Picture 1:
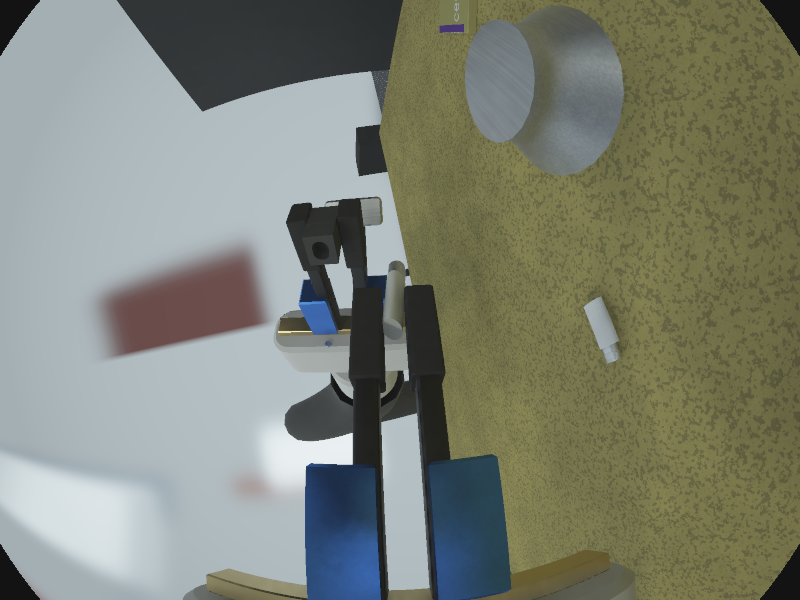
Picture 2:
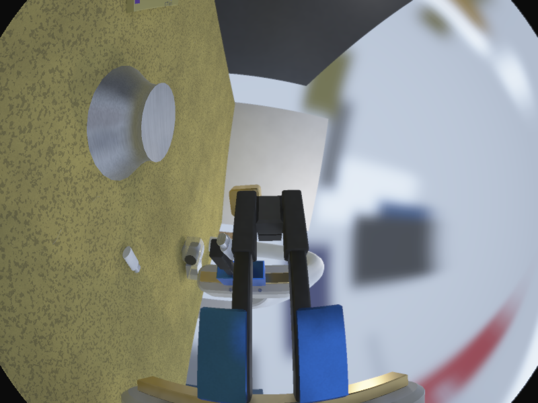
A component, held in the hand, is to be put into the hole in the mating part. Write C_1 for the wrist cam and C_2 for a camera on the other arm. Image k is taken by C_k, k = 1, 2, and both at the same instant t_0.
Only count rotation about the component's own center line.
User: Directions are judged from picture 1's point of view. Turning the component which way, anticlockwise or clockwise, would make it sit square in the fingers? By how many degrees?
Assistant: Clockwise, 8 degrees
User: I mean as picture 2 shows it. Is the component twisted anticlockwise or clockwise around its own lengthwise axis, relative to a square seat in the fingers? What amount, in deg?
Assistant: Clockwise, 8 degrees
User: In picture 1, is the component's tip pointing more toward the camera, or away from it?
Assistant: Away
